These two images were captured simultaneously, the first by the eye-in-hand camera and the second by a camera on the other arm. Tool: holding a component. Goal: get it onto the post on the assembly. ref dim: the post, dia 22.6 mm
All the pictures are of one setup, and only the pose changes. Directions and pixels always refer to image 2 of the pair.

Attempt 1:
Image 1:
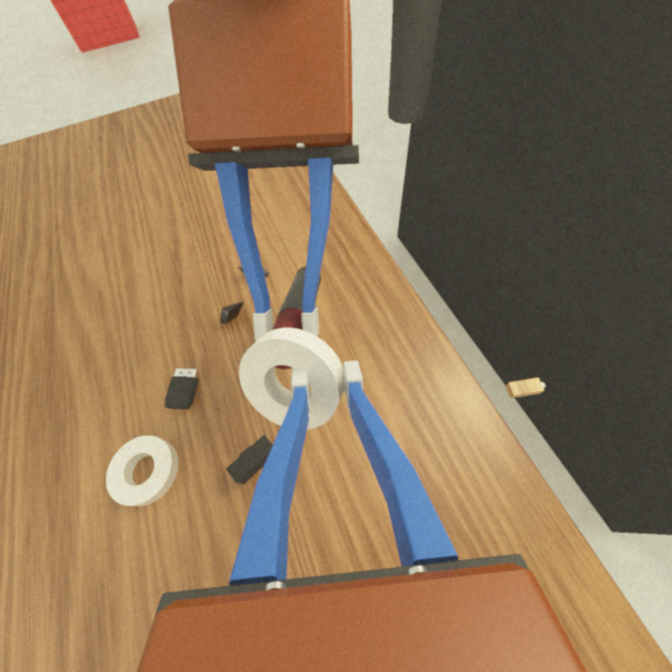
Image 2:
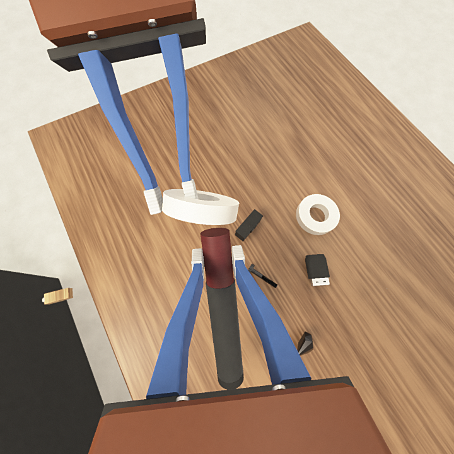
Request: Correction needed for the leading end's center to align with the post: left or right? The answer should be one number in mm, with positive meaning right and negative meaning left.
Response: 10
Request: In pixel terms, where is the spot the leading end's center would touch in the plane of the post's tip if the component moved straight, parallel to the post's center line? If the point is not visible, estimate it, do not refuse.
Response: [202, 231]
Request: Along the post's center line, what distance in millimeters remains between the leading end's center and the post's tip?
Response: 15 mm

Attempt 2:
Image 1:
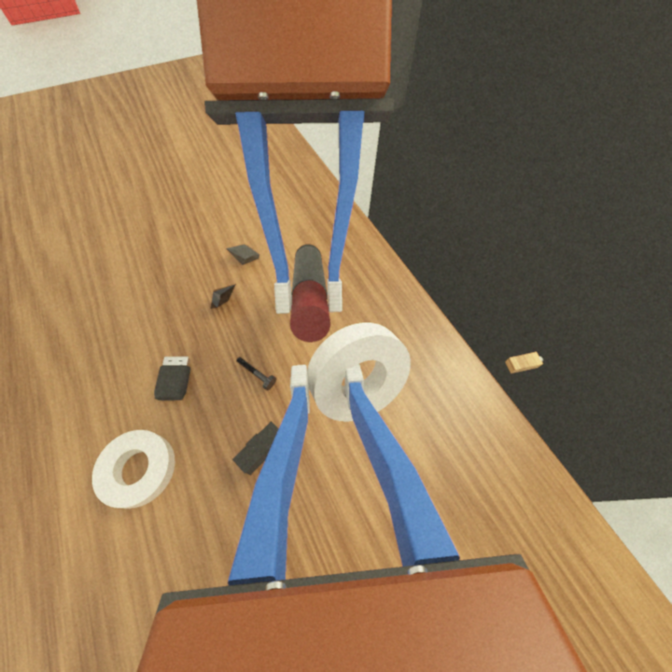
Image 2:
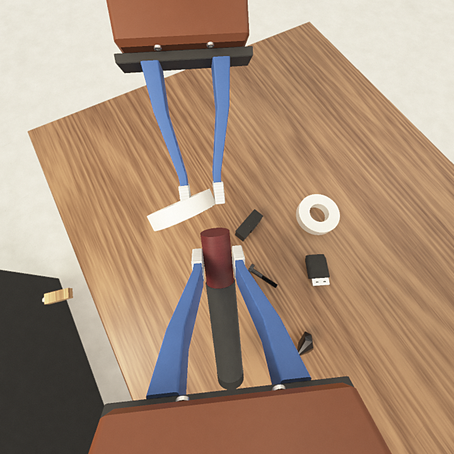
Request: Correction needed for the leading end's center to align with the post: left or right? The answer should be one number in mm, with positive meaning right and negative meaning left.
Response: 22
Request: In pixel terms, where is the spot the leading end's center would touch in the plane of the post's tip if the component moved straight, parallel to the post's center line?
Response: [186, 226]
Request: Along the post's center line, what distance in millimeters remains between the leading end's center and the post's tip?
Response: 9 mm

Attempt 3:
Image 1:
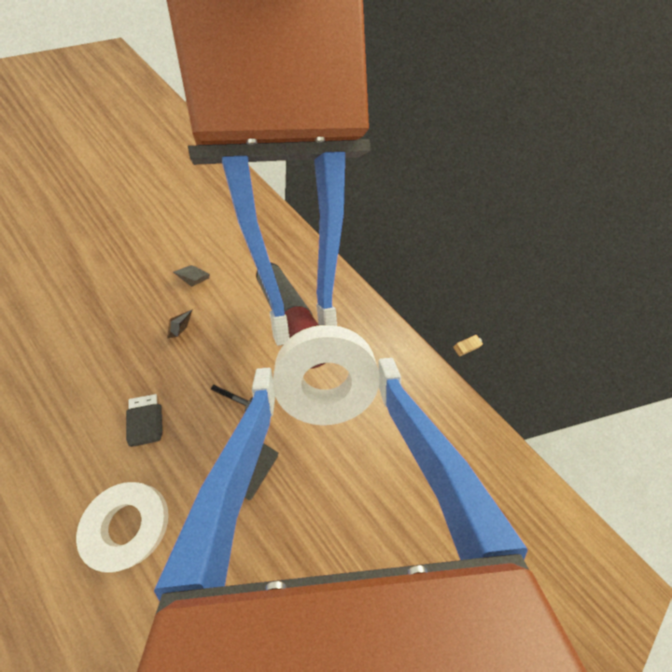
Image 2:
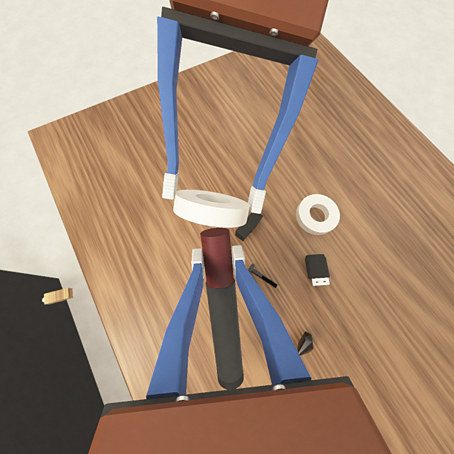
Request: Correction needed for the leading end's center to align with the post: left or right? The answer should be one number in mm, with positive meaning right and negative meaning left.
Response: 2
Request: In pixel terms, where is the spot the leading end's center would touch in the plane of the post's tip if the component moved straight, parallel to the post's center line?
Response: [212, 230]
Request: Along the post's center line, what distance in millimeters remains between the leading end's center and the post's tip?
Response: 13 mm

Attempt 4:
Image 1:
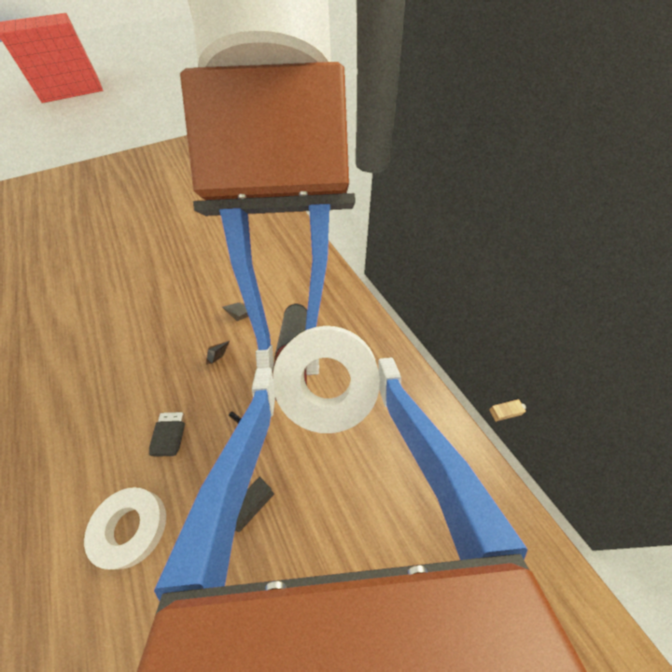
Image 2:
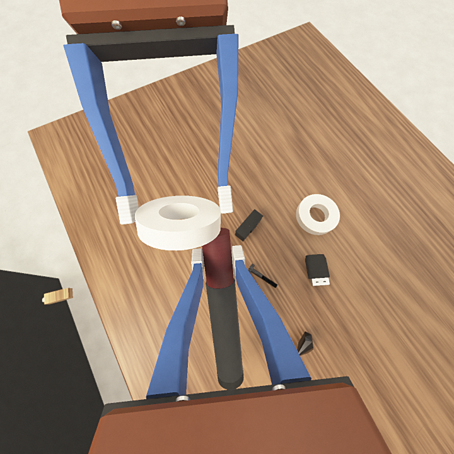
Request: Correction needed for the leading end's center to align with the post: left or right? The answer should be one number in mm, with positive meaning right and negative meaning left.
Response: 25
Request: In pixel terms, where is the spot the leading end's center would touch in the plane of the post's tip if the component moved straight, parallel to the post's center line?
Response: [182, 240]
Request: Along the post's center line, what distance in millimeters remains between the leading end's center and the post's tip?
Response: 10 mm

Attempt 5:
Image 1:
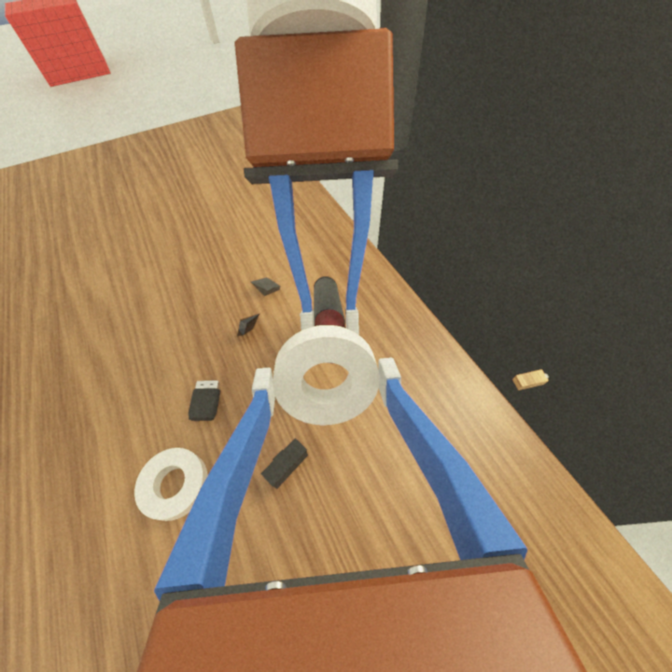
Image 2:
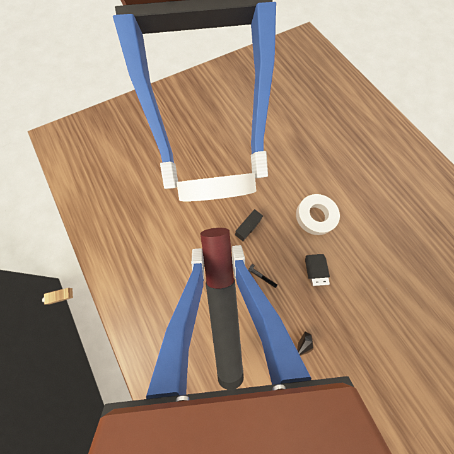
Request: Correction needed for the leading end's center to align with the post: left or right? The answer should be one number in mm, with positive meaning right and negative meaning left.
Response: -5
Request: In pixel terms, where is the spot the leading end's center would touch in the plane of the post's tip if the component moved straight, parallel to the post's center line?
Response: [221, 231]
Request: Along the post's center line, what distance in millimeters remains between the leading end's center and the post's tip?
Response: 28 mm
